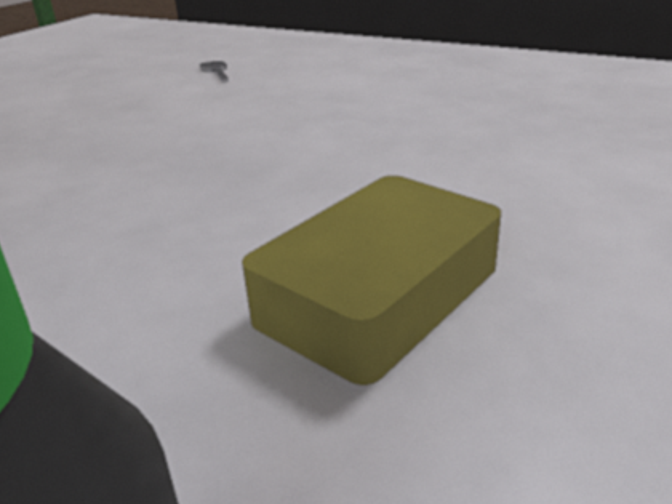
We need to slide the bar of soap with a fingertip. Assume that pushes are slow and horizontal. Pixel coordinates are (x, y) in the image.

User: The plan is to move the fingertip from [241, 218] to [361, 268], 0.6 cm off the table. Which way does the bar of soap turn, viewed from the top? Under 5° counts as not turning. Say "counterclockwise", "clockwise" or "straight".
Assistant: straight
